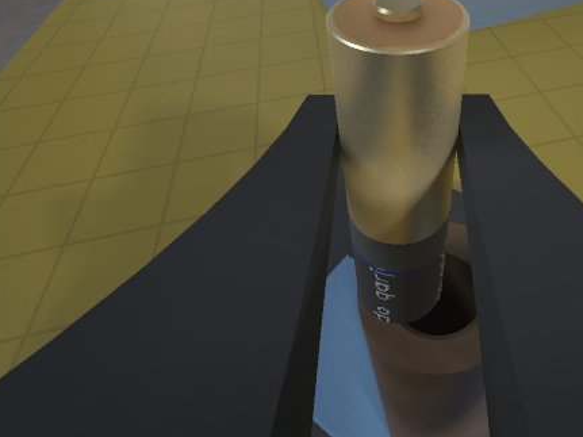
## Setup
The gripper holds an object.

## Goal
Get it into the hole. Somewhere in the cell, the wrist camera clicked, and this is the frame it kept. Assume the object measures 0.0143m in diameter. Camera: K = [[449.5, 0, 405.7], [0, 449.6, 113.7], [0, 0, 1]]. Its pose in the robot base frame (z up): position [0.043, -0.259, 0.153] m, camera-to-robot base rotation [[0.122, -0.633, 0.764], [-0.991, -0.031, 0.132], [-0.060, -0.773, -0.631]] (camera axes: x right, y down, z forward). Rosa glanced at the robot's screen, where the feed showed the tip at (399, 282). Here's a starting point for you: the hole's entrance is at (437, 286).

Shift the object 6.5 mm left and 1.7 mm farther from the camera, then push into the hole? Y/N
No. That move goes the wrong way. Swing the object's top 4° left, pivoting on its tip. Move the object 6.5 mm right and 1.7 mm farther from the camera. Then push it straight in.
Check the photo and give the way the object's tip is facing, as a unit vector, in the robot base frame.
[-0.01, 0.07, -1.00]
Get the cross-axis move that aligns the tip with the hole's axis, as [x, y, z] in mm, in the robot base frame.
[2.8, -6.1, 0.0]
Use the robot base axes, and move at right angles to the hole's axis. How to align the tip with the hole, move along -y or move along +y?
-y
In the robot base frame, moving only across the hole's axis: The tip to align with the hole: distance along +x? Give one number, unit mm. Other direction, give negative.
2.8
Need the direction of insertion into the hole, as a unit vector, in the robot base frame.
[0.00, 0.00, -1.00]
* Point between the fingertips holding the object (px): (398, 104)
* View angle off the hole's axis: 30°
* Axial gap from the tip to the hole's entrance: 5.3 mm
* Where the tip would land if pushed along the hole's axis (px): (401, 298)
